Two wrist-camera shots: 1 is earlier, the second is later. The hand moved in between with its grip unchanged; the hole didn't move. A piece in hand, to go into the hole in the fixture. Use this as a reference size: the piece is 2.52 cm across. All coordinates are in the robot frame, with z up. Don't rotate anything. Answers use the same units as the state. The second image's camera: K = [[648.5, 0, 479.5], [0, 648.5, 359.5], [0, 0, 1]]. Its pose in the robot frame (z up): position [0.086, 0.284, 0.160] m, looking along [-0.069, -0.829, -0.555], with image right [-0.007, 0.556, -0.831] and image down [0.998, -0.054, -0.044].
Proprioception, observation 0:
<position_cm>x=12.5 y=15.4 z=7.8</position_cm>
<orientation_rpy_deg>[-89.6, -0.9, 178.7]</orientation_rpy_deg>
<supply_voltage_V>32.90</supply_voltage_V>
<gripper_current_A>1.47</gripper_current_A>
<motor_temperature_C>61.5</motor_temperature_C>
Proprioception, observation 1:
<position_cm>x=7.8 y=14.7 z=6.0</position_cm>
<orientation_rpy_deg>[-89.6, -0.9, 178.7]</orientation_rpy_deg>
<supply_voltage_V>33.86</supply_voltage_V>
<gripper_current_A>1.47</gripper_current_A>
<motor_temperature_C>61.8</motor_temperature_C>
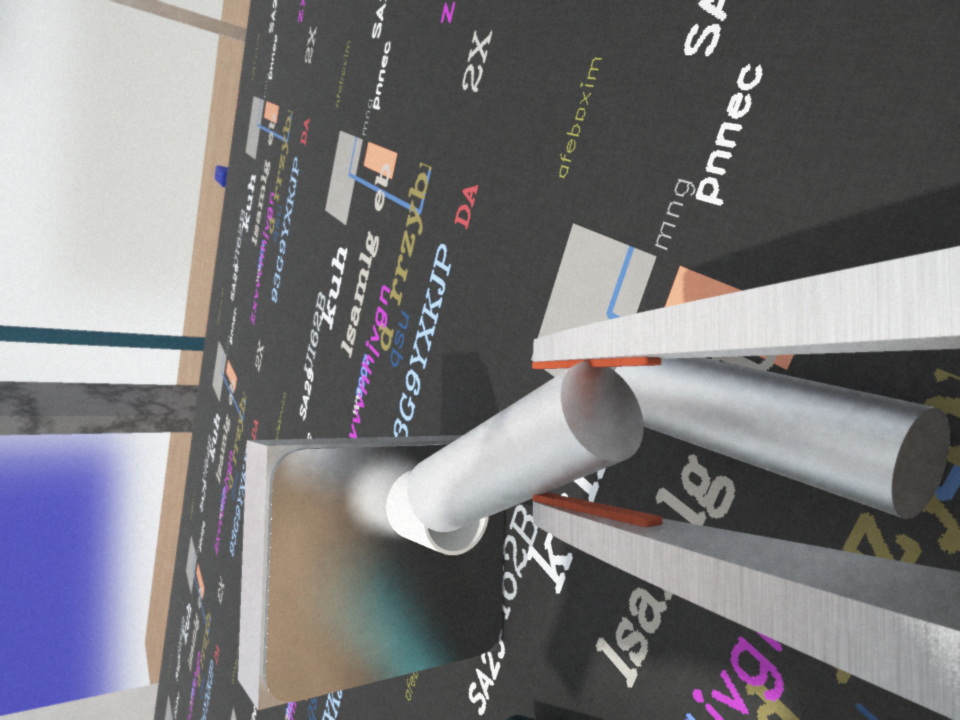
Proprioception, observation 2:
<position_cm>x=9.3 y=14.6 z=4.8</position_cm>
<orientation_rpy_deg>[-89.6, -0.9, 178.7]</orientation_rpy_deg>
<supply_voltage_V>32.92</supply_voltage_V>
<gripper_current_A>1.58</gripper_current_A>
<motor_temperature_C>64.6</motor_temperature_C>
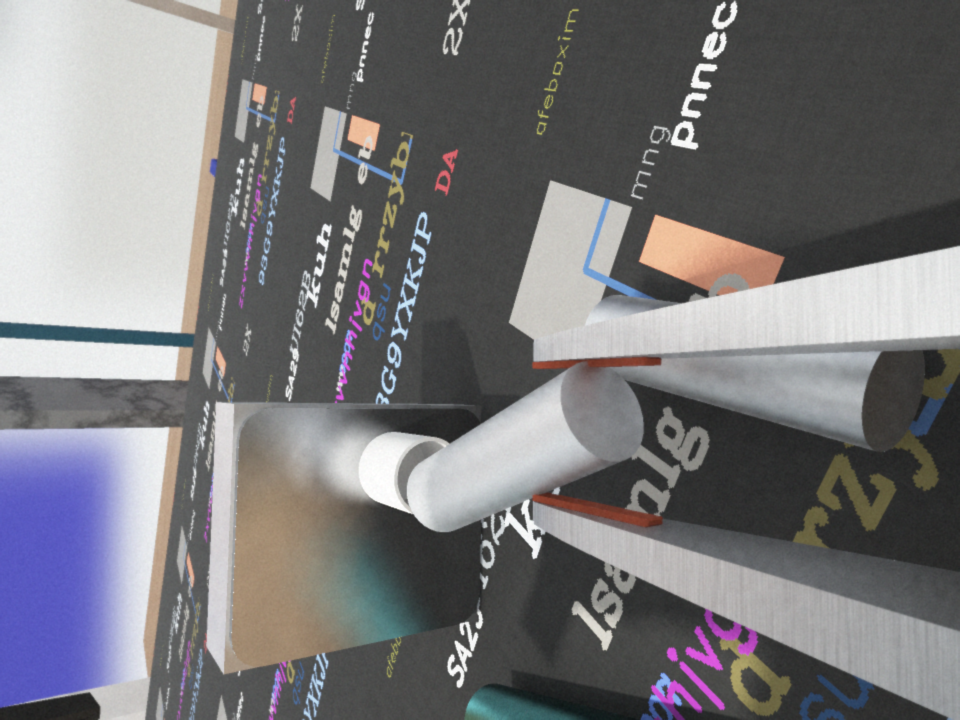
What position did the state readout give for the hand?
x=9.3 y=14.6 z=4.8

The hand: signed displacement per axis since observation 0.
x=-3.2 y=-0.8 z=-3.0

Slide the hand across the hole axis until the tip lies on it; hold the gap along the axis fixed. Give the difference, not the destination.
x=-0.4 y=0.0 z=-0.4
